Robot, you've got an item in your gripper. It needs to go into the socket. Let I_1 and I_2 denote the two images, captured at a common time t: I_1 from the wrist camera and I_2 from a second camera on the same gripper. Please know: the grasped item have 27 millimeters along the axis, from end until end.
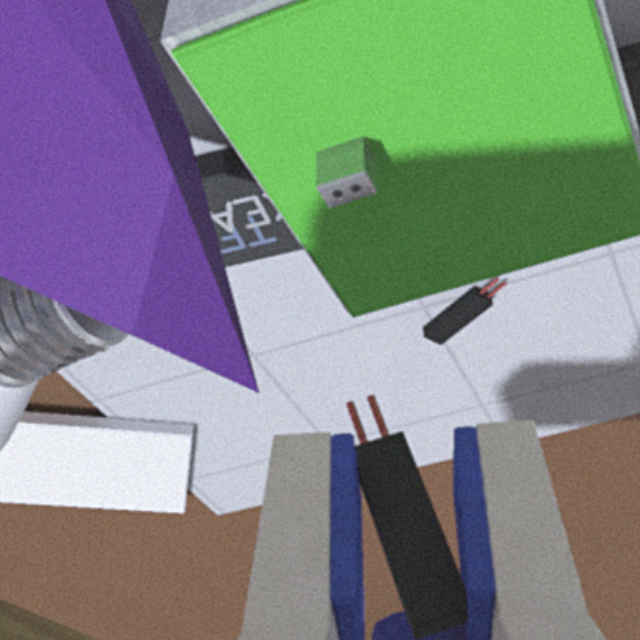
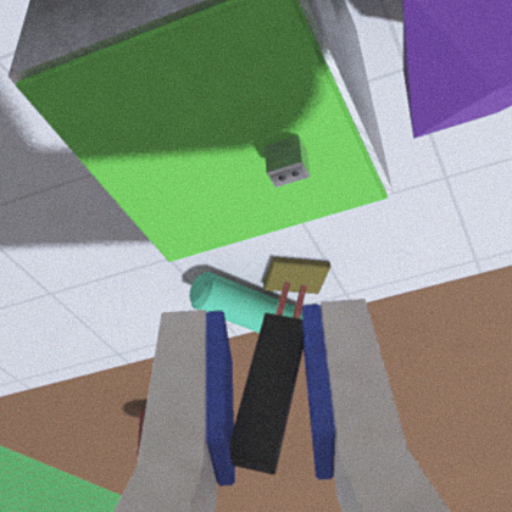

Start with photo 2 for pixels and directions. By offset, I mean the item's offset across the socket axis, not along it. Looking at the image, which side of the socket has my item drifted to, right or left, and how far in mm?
Left, 0.6 mm
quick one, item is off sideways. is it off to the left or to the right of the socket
to the left
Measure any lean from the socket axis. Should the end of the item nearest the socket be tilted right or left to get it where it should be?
left
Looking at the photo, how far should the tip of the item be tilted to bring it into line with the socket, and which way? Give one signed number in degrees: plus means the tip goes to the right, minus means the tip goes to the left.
-16°
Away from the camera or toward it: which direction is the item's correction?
Away from the camera.
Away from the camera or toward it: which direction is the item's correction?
Away from the camera.
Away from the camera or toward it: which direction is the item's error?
Toward the camera.
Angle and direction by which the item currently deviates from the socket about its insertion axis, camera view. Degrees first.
19° clockwise
